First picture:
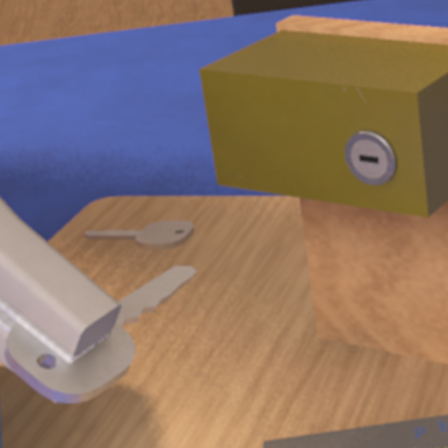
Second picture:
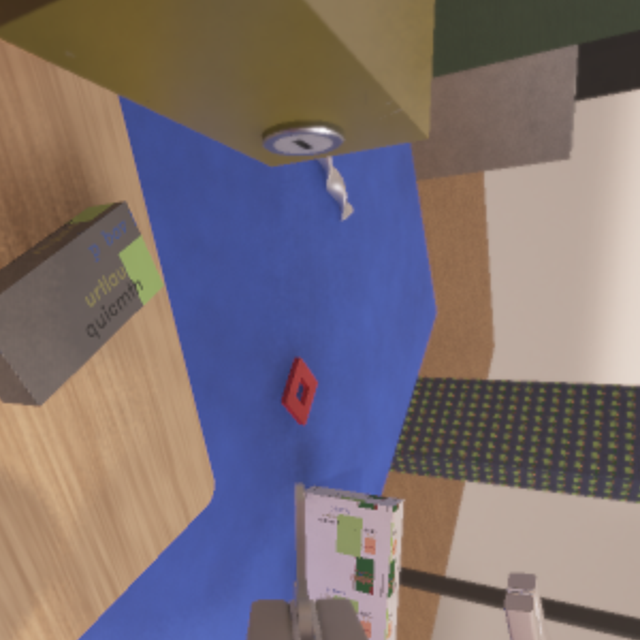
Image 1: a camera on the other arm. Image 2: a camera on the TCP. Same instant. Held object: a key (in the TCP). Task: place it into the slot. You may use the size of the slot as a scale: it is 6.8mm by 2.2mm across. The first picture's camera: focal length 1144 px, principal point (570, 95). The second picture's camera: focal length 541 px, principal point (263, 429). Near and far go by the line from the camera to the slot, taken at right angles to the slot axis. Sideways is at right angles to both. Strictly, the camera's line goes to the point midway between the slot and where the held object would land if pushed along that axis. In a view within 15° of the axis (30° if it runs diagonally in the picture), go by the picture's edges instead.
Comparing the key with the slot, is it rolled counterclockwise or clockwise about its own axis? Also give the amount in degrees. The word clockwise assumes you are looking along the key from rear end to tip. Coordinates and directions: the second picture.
Clockwise, 31°
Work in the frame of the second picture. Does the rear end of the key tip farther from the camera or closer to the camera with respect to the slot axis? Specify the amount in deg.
Closer, 1°
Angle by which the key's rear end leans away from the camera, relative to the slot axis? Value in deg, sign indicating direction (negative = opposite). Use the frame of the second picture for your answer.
-1
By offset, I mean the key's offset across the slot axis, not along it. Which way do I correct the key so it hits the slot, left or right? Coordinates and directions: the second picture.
right
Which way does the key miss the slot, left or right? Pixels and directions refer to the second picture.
left
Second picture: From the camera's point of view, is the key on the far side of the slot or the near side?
The near side
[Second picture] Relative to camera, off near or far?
Near
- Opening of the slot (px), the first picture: (369, 159)
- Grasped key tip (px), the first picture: (192, 271)
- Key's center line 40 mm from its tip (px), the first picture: (64, 353)
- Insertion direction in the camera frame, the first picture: [0.38, -0.33, 0.86]
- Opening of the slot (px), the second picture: (302, 144)
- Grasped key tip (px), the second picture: (299, 483)
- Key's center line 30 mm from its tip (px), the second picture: (302, 602)
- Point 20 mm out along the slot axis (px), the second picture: (303, 242)
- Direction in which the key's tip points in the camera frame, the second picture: [-0.04, -0.98, -0.17]
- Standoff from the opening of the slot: 74.3 mm
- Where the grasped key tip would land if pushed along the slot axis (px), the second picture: (298, 139)
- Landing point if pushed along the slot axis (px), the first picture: (358, 155)
